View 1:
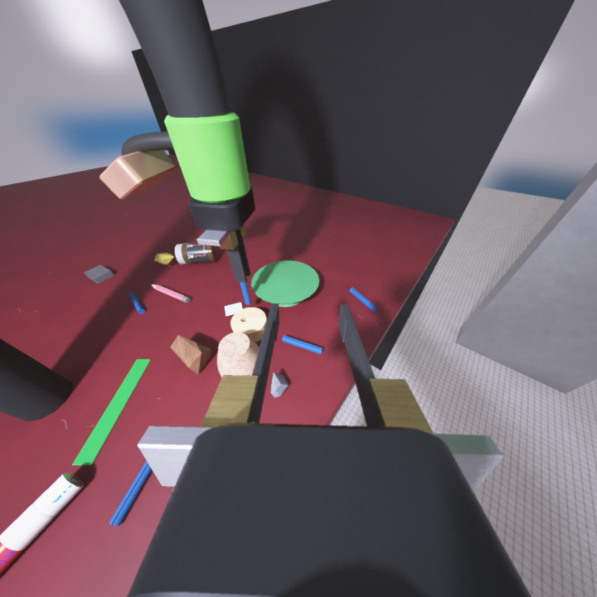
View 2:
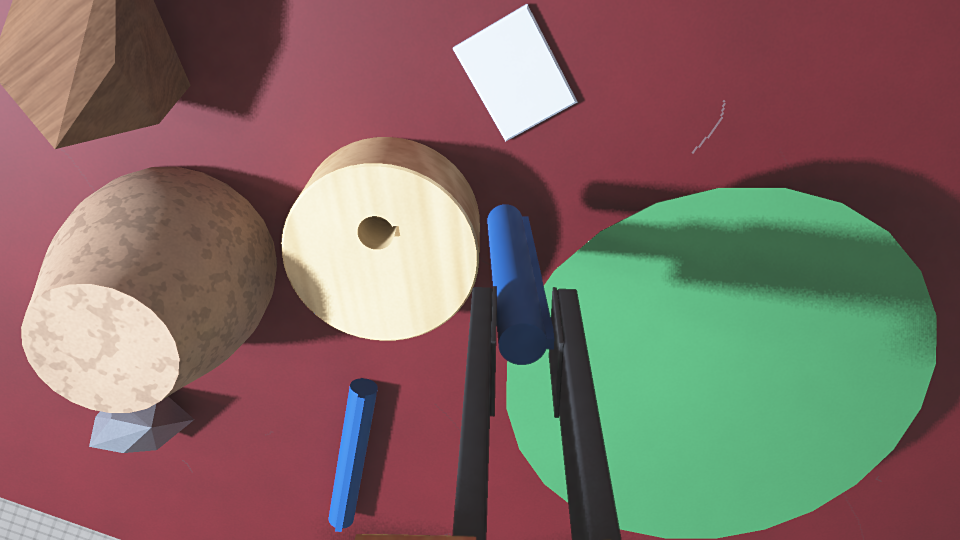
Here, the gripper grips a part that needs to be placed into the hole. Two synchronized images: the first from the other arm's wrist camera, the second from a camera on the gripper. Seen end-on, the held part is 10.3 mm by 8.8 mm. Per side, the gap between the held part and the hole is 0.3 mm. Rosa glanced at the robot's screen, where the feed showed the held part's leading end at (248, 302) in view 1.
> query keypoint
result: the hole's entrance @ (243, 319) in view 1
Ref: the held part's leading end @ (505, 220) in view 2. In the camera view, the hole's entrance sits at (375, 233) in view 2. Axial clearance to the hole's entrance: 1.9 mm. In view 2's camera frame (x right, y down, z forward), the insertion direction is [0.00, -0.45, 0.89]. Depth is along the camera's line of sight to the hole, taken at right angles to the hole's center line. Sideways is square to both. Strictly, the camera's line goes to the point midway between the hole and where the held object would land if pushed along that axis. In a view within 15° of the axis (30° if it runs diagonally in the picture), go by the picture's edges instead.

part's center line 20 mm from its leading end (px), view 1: (245, 293)
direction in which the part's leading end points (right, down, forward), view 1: [0.03, 0.74, 0.67]
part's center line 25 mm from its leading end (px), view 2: (511, 263)
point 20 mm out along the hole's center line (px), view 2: (364, 268)
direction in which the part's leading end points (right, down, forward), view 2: [-0.03, -0.44, 0.90]
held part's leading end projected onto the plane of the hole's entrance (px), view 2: (504, 217)
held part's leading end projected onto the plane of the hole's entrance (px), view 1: (248, 303)

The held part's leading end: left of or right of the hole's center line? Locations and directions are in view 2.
right

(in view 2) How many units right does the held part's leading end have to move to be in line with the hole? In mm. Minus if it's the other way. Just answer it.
-32.0

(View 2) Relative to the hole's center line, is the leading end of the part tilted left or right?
left

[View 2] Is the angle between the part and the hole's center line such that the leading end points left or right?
left

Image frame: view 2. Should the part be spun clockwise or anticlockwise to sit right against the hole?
anticlockwise

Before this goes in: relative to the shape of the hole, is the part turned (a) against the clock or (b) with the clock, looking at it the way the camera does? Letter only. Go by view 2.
b

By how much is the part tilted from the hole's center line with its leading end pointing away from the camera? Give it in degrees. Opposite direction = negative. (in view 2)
1.2

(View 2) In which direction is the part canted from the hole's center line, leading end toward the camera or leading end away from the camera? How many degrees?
1.2 degrees away

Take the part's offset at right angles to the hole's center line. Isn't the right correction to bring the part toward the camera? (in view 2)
No
